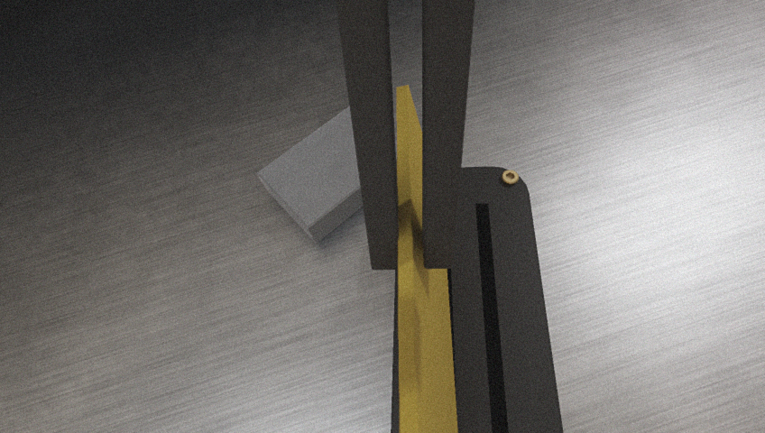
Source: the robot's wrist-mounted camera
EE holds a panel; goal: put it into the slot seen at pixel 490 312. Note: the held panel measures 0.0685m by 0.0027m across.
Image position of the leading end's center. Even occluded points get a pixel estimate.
(444, 310)
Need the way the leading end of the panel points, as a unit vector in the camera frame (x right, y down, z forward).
[0.26, 0.48, 0.84]
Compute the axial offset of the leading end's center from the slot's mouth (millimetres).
1.6
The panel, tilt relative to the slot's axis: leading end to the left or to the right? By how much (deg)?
8° right
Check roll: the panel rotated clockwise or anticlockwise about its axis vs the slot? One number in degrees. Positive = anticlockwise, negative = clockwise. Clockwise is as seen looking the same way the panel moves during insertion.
2
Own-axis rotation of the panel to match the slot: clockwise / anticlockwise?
clockwise
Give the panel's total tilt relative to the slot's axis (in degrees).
8
